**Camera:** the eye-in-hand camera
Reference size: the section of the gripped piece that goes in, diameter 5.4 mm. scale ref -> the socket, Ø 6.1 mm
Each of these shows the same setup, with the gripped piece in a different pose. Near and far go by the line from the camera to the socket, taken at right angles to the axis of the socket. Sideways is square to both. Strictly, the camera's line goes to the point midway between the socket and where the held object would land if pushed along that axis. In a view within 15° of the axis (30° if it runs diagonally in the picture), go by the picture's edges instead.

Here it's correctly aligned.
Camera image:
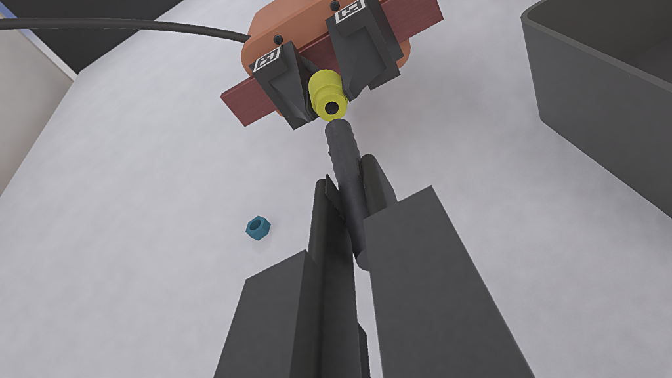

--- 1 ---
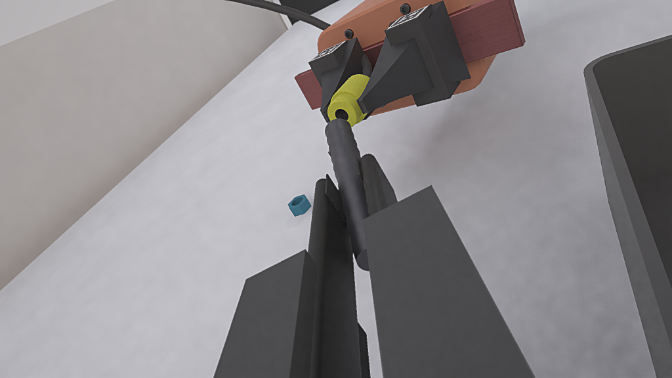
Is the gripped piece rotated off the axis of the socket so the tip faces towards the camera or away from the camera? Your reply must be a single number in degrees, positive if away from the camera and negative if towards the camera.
21
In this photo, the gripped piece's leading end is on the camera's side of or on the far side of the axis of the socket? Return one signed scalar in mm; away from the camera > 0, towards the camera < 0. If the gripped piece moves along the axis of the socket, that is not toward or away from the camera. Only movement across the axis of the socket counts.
-2
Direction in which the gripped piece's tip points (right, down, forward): [-0.13, -0.60, 0.79]
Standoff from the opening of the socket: 9 mm

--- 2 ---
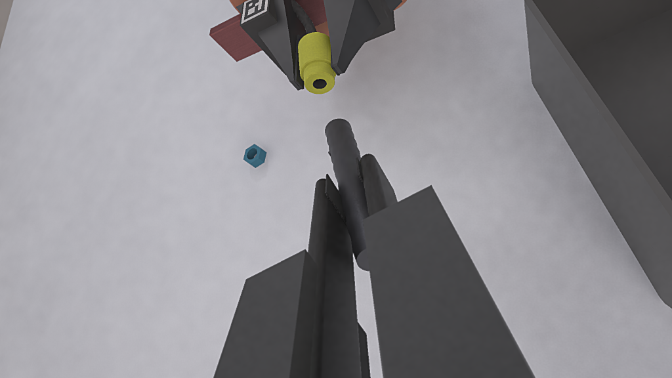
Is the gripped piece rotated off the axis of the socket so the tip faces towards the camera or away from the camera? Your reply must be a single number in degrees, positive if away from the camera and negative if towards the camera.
22
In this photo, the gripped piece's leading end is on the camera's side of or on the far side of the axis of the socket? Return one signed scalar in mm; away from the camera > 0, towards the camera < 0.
-2
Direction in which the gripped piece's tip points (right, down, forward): [-0.13, -0.60, 0.79]
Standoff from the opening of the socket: 24 mm

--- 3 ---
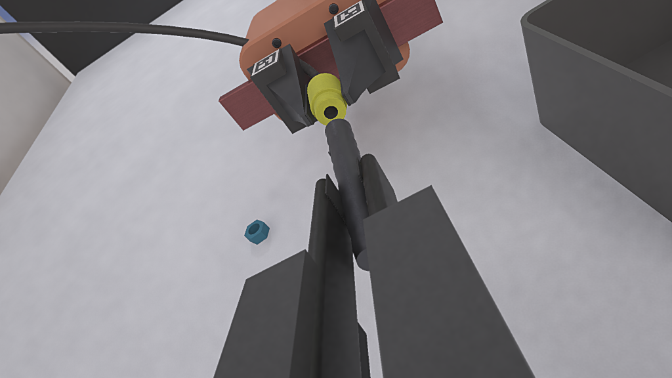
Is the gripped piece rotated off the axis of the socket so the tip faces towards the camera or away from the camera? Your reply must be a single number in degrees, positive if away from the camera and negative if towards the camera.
0
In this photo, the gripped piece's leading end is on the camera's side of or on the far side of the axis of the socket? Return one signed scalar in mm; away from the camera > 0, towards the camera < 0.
-1
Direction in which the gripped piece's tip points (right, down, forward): [-0.13, -0.60, 0.79]
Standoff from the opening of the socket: 12 mm

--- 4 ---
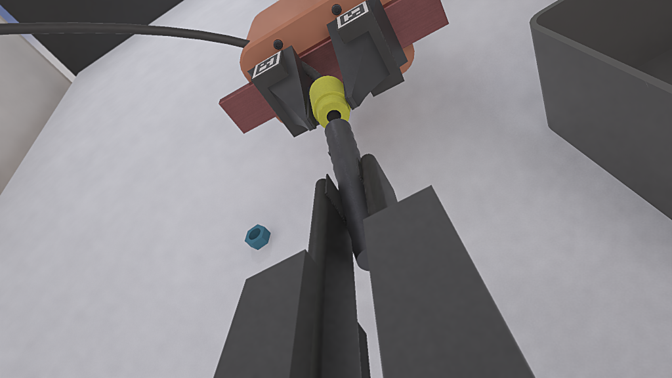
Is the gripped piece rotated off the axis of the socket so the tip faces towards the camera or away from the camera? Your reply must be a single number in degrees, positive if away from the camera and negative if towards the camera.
0
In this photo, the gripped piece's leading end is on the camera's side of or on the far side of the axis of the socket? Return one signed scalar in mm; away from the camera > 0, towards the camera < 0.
0
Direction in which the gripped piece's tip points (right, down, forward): [-0.14, -0.60, 0.79]
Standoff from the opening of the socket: 7 mm

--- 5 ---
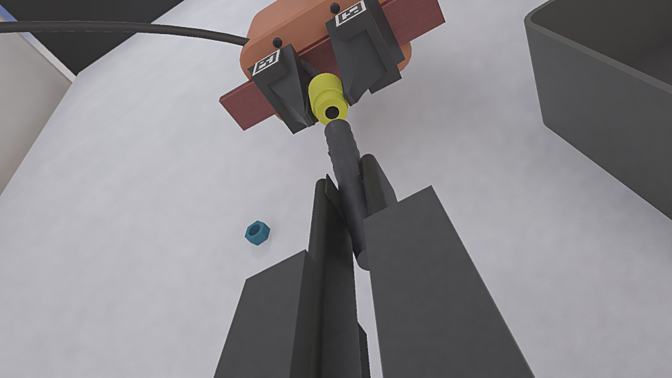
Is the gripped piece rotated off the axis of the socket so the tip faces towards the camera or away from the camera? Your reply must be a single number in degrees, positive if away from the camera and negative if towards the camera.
0
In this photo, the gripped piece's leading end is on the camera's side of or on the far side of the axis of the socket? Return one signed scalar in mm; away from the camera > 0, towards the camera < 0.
0
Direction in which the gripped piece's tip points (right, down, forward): [-0.14, -0.60, 0.79]
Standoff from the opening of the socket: 11 mm
